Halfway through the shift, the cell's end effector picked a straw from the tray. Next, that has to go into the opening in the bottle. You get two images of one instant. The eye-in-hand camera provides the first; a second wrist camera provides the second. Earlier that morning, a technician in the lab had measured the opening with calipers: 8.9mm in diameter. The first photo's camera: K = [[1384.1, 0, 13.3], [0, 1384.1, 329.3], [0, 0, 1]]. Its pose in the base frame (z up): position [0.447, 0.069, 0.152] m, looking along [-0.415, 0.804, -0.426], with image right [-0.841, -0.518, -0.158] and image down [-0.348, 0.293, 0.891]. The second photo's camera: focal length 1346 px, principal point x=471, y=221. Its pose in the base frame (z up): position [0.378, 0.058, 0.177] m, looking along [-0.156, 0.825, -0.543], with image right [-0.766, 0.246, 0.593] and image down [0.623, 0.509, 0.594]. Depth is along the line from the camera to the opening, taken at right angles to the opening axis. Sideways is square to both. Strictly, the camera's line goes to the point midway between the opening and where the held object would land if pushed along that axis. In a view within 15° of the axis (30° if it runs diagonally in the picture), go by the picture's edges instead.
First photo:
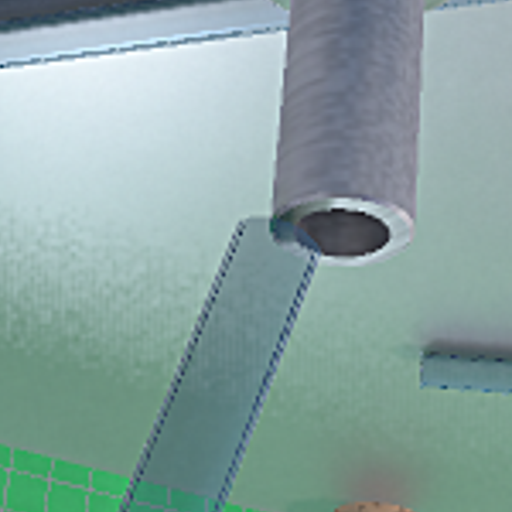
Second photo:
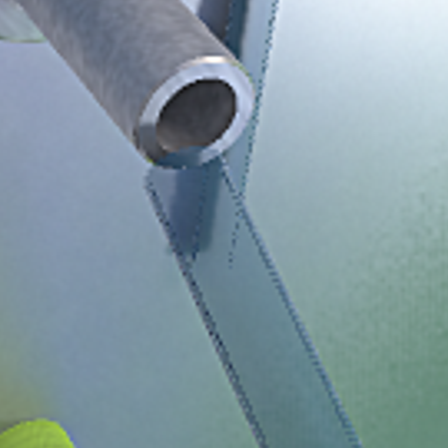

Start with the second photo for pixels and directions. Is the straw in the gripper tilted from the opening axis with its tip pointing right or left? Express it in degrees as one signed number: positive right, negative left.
12
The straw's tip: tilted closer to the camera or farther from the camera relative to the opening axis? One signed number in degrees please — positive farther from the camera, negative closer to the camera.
-7
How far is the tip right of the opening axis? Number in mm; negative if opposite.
-4.6
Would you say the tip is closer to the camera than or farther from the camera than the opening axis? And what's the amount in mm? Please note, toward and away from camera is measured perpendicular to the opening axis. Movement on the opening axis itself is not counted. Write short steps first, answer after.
The second photo: tip at x=184, y=173, opening at x=197, y=116
The first photo: tip at x=277, y=242, opening at x=341, y=233
Let g be the gap along the axis, d the offset away from the second photo's camera, and s the offset to the right in the second photo
s ≈ -4.6 mm
In the second photo it looks 3.3 mm out along the axis: 0.72 g + 0.69 d + 0.02 s = 3.3
In the first photo it looks -5.7 mm across the axis (right is positive): -0.63 d + 0.77 s = -5.7
Solving: g = 1.4 mm, d = 3.4 mm
Final answer: 3.4 mm farther
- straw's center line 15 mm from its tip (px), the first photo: x=223, y=378
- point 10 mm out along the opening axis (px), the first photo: x=334, y=329
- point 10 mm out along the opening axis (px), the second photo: x=249, y=175
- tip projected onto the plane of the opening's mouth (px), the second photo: x=177, y=164
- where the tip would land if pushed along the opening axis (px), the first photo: x=278, y=229
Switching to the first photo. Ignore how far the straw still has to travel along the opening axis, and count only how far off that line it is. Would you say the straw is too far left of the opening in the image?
Yes
